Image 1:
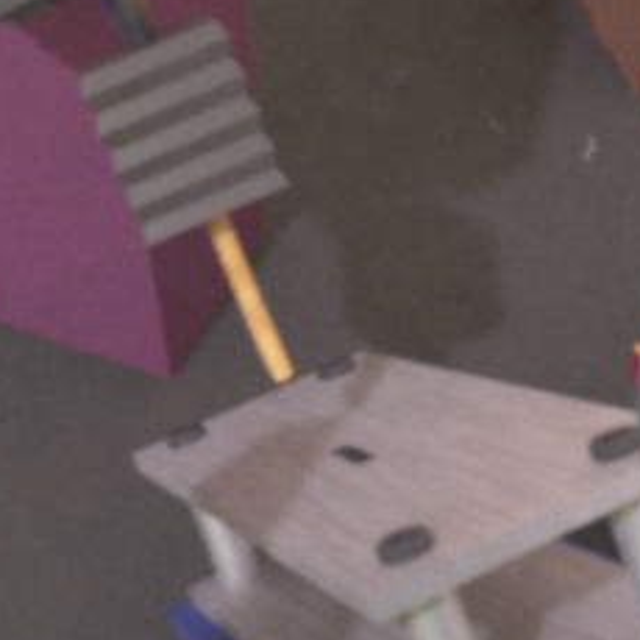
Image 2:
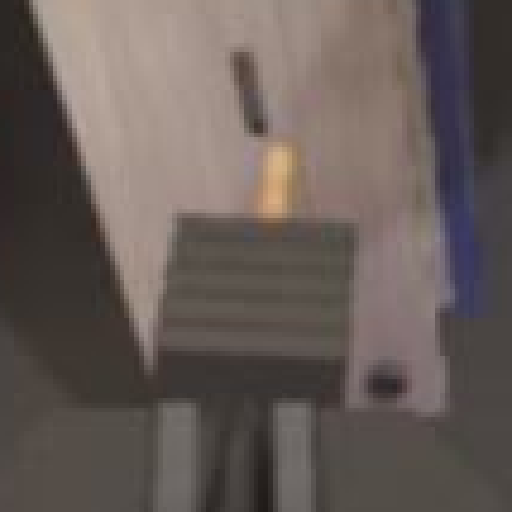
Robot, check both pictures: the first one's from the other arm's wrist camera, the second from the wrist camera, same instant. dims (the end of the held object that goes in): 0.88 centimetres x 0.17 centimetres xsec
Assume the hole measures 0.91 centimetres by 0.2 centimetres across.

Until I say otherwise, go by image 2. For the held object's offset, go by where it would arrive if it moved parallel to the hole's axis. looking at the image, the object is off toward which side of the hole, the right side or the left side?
the right side

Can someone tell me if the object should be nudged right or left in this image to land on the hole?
It should be nudged left.

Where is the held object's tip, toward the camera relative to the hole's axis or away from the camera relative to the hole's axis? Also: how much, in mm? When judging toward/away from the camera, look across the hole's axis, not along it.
away, 2.3 mm

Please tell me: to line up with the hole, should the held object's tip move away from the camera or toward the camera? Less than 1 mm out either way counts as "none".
toward

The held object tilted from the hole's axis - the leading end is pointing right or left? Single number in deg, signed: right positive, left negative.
-1

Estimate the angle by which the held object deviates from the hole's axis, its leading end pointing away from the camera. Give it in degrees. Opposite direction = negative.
4

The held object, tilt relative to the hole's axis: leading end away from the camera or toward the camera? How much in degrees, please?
away, 4°

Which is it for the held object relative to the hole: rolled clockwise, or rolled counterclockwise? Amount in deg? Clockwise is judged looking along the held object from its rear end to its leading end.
clockwise, 11°

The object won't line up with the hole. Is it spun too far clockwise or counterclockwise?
It's spun 11° too far clockwise.
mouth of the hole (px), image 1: (352, 454)
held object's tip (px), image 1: (278, 368)
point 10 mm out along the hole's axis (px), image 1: (315, 356)
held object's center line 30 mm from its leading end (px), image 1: (152, 69)
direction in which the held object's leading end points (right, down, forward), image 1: [0.38, 0.89, 0.27]
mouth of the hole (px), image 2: (250, 94)
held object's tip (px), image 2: (277, 188)
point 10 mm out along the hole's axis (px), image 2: (237, 161)
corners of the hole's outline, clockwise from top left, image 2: (229, 51), (252, 48), (270, 135), (248, 137)
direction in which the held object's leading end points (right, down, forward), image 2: [0.08, -0.71, 0.70]
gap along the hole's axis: 9.6 mm
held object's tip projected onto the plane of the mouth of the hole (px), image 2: (288, 123)
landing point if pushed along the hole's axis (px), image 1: (314, 461)

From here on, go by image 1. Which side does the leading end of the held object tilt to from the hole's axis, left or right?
right

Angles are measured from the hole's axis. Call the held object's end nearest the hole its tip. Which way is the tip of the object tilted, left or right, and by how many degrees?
Right, 2 degrees
